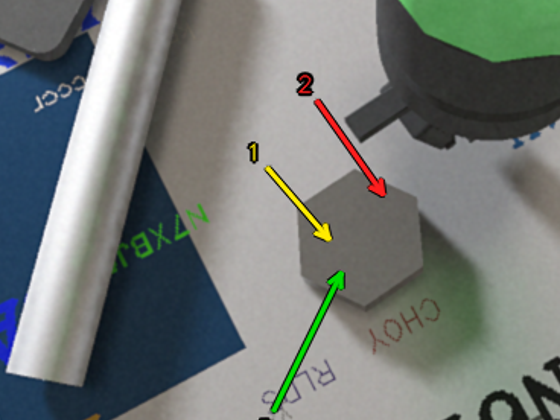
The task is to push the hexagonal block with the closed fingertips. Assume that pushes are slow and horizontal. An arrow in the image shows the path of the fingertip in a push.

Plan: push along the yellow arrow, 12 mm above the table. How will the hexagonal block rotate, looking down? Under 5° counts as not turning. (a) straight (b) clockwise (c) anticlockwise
c
